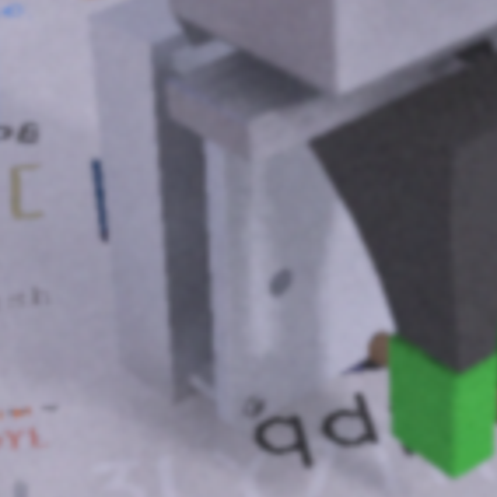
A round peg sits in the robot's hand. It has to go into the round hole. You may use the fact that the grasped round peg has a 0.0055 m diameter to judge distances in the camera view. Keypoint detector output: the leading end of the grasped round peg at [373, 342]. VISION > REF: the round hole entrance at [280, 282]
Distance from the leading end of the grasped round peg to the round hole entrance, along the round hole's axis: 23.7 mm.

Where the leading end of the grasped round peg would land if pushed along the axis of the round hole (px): [280, 285]
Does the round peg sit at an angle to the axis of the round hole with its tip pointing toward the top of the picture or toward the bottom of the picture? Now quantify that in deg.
Can't tell exactly from this view: somewhere between 16° up and 19° down. I'd look again from closer, or from another side.
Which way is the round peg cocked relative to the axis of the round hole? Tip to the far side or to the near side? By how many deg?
Unclear from this view: probably between 38° to the near side and 3° to the near side. A closer look or another angle would help.
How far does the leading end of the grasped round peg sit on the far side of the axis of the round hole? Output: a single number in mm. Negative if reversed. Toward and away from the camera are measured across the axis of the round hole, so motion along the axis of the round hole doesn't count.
0.3
